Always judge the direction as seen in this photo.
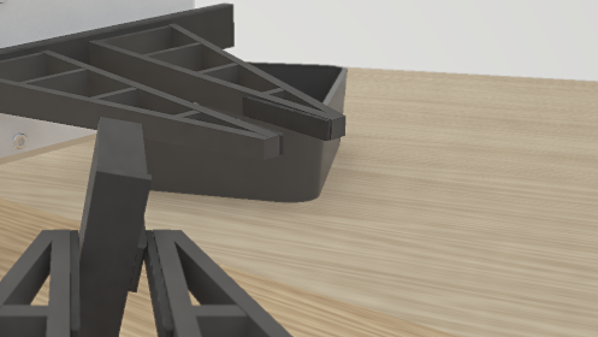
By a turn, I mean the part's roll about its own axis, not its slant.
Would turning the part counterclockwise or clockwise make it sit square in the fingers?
Counterclockwise
